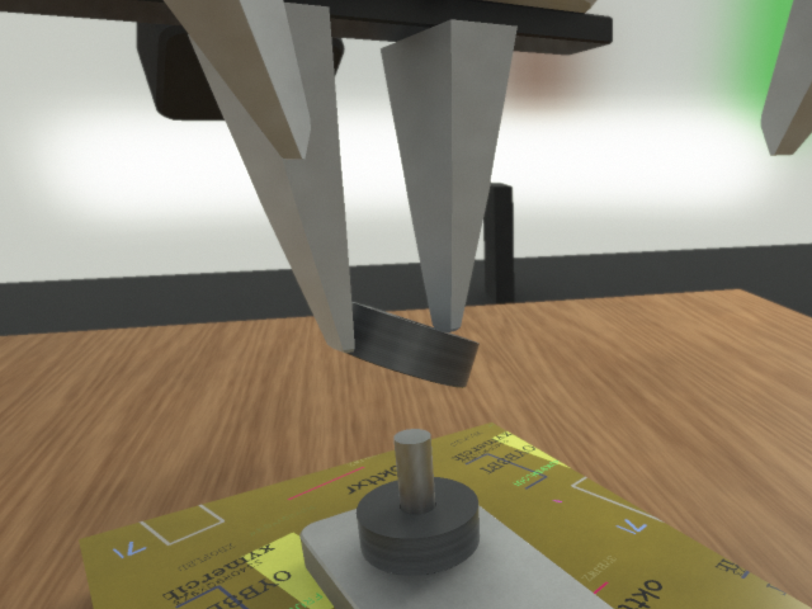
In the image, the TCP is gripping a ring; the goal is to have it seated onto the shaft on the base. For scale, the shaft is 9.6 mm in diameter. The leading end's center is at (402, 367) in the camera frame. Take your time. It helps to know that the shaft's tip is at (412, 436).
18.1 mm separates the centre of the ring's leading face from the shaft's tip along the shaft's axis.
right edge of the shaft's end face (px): (430, 434)
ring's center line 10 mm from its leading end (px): (414, 328)
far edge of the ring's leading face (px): (397, 360)
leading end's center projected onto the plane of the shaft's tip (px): (408, 433)

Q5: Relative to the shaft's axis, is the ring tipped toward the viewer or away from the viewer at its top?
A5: away

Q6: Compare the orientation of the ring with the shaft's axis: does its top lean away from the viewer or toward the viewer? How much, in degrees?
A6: away, 13 deg

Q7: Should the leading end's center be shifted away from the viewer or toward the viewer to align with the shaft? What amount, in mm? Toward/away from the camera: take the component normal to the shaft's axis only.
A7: toward, 2 mm

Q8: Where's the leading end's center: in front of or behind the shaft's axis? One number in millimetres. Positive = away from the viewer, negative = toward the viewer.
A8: 2

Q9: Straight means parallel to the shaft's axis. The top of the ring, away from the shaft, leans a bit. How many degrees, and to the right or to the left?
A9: 21° to the right

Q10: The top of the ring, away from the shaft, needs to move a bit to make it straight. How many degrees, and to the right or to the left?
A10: 21° to the left
